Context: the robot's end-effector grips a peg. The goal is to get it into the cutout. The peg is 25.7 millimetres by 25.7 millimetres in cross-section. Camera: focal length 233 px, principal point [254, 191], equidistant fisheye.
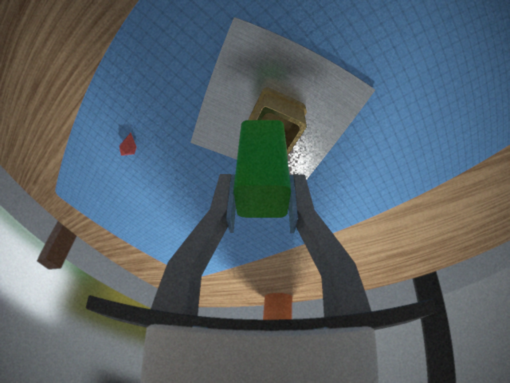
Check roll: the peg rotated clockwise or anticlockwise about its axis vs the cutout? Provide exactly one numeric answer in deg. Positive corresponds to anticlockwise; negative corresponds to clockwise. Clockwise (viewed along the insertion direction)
23.9
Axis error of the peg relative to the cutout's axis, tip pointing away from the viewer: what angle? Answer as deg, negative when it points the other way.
-4.8
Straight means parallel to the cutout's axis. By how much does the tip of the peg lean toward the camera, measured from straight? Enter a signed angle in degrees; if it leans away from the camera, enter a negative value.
4.8°
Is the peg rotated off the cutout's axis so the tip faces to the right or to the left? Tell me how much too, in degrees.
left, 3.5°
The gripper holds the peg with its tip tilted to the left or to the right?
The tip is tilted to the left.
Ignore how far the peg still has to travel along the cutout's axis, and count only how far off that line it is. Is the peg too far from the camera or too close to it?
Too close to the camera, by 5.7 mm.
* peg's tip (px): [262, 137]
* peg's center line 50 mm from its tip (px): [262, 202]
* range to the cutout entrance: 16.0 cm
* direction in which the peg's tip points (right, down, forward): [0.02, -0.78, 0.63]
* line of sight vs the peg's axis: 37.8°
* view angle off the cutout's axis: 32.0°
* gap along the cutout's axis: 0.0139 m
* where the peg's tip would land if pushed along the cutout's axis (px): [263, 126]
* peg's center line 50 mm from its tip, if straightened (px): [255, 196]
